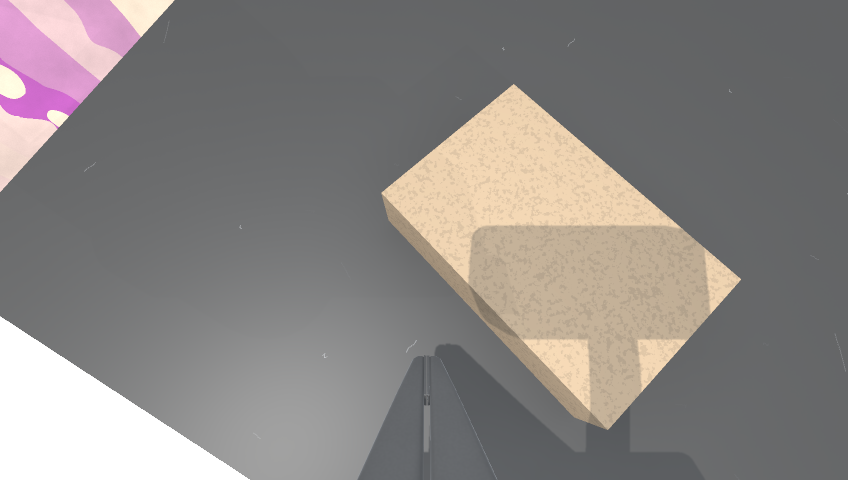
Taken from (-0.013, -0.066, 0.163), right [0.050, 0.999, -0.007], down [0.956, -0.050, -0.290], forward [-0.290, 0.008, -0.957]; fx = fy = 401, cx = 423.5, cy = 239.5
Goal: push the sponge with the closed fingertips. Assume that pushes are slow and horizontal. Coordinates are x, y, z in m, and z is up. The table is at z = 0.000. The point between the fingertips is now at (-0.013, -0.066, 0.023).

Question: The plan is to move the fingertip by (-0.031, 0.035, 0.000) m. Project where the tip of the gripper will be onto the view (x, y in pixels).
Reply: (518, 265)

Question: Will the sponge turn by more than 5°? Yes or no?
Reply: No
